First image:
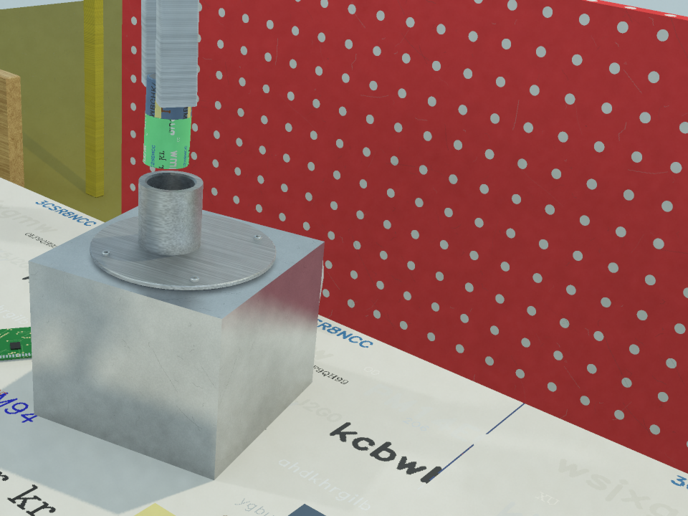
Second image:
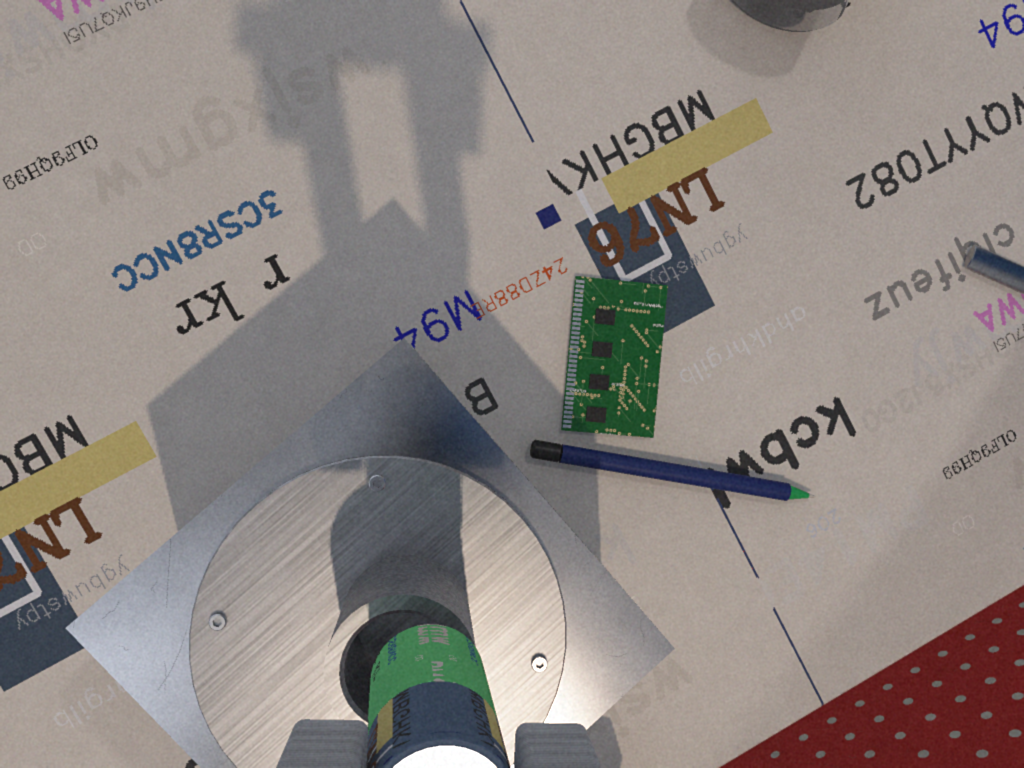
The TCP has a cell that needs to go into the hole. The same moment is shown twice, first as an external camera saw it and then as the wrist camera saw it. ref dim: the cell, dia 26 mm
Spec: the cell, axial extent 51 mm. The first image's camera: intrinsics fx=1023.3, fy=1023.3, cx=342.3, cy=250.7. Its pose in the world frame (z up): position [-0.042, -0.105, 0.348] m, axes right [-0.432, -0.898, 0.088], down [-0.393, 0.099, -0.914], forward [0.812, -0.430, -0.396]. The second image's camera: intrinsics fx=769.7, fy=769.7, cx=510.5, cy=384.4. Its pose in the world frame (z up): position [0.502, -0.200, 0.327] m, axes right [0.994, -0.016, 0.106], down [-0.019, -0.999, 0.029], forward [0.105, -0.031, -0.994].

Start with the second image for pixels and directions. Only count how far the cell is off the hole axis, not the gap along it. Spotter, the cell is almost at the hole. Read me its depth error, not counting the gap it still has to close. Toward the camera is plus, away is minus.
+1.7 mm

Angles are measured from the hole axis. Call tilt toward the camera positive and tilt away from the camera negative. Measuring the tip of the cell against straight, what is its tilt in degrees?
+2°

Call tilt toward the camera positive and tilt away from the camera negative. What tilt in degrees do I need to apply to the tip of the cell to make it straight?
-2°

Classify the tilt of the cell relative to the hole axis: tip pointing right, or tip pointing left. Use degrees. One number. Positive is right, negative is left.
-3

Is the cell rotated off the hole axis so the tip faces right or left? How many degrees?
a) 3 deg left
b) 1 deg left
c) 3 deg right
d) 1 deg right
a
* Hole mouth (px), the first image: (171, 181)
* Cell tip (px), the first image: (165, 163)
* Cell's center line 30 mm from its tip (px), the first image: (168, 112)
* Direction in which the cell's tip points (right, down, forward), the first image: [-0.11, 0.93, 0.34]
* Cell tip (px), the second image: (427, 678)
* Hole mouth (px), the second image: (401, 670)
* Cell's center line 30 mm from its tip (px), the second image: (434, 749)
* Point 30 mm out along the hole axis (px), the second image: (396, 729)
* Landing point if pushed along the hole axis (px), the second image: (428, 663)
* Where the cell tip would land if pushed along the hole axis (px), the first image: (165, 177)
